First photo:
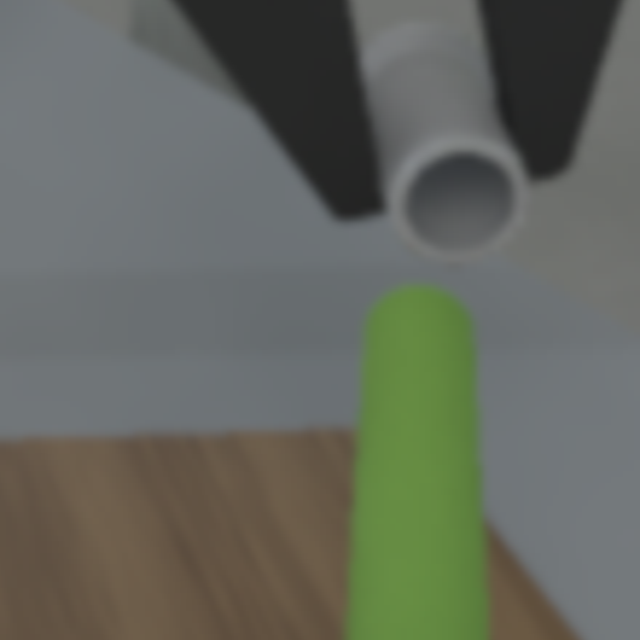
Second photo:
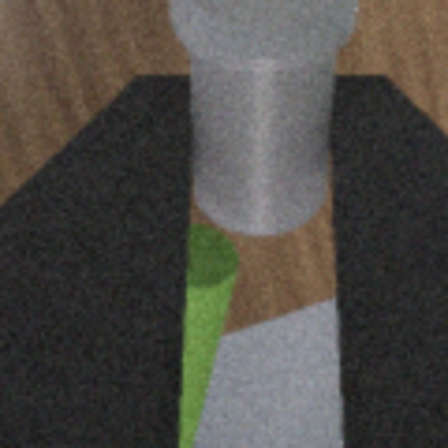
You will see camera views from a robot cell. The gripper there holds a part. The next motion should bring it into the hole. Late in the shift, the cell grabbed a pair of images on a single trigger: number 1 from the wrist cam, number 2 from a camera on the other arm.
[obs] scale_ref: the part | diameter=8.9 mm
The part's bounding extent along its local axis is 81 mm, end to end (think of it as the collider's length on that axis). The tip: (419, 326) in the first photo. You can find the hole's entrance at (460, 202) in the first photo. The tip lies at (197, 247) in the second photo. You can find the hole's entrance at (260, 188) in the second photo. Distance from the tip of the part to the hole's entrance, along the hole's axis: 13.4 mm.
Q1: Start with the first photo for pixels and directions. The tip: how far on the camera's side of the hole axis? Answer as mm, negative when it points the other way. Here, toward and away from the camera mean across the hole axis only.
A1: -2

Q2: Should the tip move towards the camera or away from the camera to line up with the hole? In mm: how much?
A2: Towards, 2 mm

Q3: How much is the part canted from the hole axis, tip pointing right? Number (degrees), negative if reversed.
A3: +8

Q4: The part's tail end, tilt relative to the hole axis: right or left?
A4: Left

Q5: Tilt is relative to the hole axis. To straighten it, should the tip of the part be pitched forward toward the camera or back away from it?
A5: The tip should be pitched forward toward the camera.

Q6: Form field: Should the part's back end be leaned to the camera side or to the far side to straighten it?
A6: The back end should be leaned 4° to the far side.

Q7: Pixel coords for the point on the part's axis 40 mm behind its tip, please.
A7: (417, 628)

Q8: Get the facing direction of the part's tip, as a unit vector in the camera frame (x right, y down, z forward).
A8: [0.01, -0.38, 0.93]

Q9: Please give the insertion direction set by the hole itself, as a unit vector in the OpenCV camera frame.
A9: [-0.15, -0.39, 0.91]

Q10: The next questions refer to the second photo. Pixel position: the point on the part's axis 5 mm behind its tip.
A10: (190, 278)

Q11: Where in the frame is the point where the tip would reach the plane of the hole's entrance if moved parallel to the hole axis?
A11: (194, 161)

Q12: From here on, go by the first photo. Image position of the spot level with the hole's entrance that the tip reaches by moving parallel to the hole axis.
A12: (395, 250)
